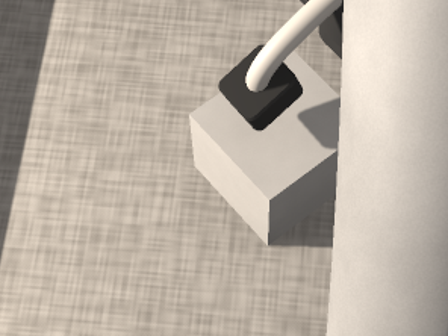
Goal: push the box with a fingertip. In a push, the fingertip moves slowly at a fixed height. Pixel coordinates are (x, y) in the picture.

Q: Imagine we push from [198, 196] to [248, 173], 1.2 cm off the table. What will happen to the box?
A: It slides along with almost no turn.
